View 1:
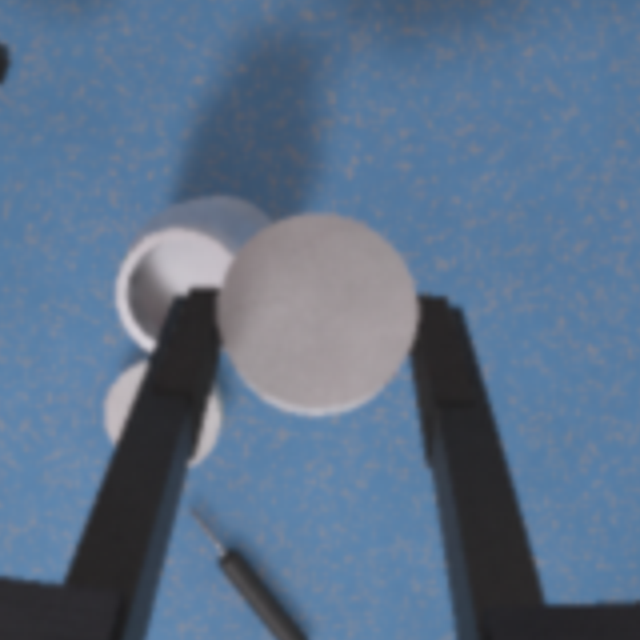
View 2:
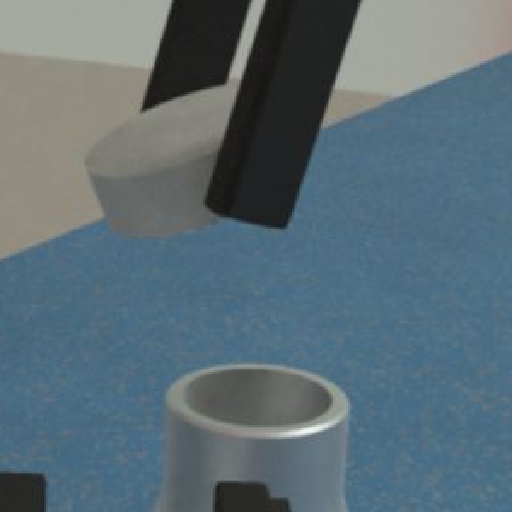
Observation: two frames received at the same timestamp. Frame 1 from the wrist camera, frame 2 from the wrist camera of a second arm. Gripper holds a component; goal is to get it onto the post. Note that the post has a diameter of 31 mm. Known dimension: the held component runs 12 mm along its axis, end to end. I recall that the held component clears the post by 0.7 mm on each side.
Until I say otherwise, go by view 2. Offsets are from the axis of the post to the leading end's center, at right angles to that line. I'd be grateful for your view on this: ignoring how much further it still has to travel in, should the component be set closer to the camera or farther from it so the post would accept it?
closer
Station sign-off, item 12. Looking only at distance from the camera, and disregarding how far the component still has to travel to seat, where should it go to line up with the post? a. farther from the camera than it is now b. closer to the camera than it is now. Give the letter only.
b
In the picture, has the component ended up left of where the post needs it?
Yes
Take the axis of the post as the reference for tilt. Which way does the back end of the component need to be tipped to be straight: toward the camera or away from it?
The back end needs to be tipped away from the camera.
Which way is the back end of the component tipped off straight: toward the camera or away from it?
The back end is tipped toward the camera.
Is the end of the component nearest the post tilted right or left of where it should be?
right
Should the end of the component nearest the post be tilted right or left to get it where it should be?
left
